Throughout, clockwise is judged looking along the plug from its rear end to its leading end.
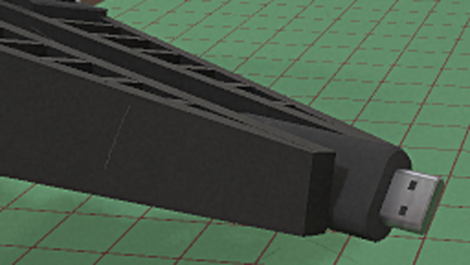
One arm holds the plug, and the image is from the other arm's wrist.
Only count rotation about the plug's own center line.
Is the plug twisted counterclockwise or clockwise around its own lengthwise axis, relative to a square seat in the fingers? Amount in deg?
Counterclockwise, 26°

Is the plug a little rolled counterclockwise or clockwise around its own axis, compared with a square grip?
Counterclockwise
